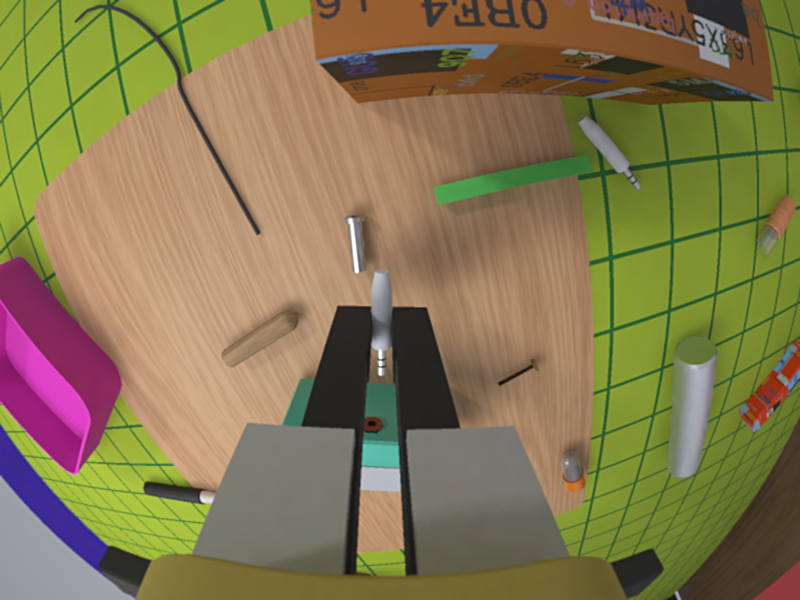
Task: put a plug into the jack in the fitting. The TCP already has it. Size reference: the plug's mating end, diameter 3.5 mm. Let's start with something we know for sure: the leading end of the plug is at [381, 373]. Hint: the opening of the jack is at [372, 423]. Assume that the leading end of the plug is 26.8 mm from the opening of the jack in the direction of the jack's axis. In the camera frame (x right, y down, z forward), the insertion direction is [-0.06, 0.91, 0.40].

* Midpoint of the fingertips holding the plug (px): [381, 320]
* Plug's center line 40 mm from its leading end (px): [382, 285]
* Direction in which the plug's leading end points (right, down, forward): [-0.03, 0.92, 0.40]
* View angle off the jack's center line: 46°
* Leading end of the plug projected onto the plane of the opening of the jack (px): [380, 420]
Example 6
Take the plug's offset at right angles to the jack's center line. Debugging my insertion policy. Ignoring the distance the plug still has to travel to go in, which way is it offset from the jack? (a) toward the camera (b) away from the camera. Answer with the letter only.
b
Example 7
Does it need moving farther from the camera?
No.
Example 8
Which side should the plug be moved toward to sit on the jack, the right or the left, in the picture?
left
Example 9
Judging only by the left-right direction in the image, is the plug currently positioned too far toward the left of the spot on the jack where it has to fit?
No
